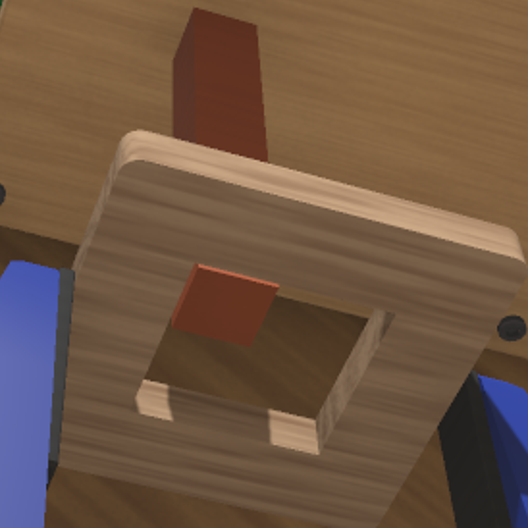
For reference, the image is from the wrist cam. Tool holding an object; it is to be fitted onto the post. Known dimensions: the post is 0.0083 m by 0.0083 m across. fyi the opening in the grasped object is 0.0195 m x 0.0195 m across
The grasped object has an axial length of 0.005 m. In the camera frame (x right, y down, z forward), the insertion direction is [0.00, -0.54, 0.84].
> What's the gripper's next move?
It's lined up and straight, so push it straight on.
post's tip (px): (224, 307)
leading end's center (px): (257, 329)
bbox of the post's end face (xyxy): [171, 266, 279, 347]
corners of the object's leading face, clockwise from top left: (126, 123), (524, 230), (366, 500), (12, 420)
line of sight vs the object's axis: 43.0°
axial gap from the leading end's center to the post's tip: 2.8 mm
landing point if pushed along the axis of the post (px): (256, 309)
